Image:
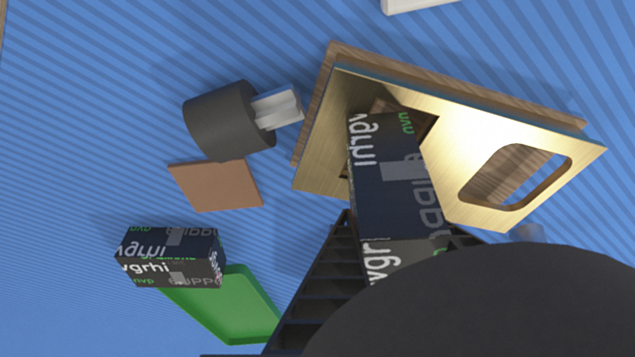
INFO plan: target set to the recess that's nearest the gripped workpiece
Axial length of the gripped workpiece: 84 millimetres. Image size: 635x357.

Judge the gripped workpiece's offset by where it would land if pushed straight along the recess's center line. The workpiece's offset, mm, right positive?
-7 mm
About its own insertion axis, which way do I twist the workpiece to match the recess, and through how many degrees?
Clockwise, through 22 degrees.
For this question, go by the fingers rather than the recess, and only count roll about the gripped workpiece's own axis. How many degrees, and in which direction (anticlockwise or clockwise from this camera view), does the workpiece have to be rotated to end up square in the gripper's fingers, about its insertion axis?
5°, clockwise
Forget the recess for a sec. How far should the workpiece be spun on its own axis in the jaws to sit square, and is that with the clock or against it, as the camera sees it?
5 degrees with the clock
